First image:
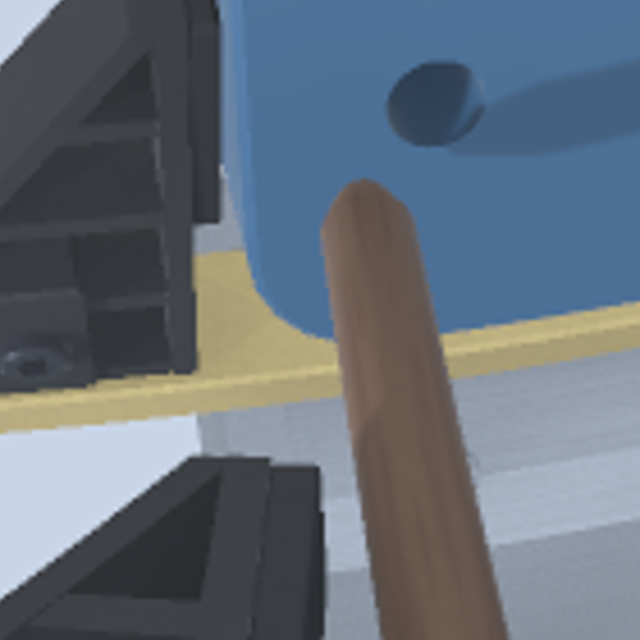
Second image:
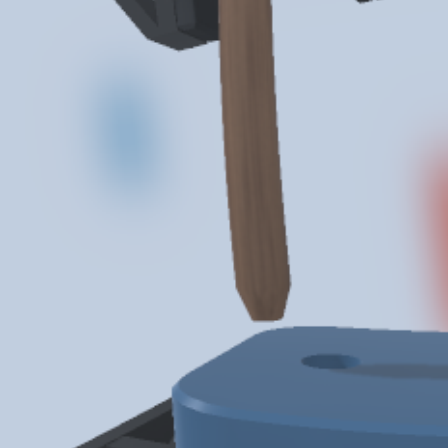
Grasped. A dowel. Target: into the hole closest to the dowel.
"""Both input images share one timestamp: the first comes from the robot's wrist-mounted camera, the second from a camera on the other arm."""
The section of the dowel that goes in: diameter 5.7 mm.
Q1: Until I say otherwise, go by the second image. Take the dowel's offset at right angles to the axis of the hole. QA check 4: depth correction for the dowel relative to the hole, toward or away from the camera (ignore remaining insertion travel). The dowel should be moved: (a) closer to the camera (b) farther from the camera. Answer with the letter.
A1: b

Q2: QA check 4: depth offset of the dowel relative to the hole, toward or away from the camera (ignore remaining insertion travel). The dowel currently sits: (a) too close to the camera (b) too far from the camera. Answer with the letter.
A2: a

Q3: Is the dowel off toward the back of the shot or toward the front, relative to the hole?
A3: Toward the front

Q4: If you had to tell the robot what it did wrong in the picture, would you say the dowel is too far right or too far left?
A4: I'd say it's too far left.

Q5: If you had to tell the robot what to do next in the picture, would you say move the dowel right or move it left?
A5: I'd say move it right.

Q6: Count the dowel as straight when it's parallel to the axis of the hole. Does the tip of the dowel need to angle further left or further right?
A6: Further left

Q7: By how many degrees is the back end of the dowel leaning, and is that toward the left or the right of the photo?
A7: 5.5°, toward the left.

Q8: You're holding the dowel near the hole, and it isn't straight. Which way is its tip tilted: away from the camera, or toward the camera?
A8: toward

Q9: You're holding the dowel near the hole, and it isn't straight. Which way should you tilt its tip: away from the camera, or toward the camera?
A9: away

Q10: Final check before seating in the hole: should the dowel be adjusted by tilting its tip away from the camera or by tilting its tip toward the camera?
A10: It should be adjusted by tilting its tip 2.1° away from the camera.
